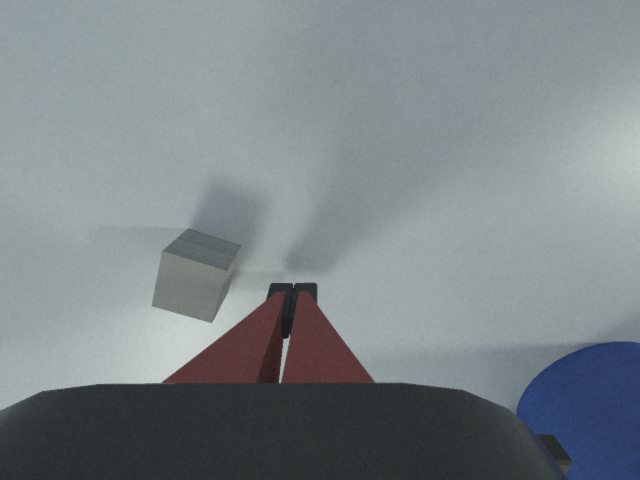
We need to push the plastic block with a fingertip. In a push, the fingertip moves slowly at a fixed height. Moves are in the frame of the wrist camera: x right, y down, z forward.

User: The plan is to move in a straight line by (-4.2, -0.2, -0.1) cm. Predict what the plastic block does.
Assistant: It slides, and turns clockwise by about 40° (seen from above).
